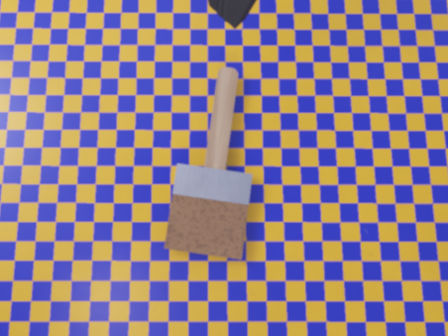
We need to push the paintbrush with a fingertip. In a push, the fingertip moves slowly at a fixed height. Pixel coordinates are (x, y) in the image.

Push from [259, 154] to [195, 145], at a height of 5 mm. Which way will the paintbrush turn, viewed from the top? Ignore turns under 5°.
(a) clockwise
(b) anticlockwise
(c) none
b

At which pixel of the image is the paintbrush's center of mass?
[213, 180]

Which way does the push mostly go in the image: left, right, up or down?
left
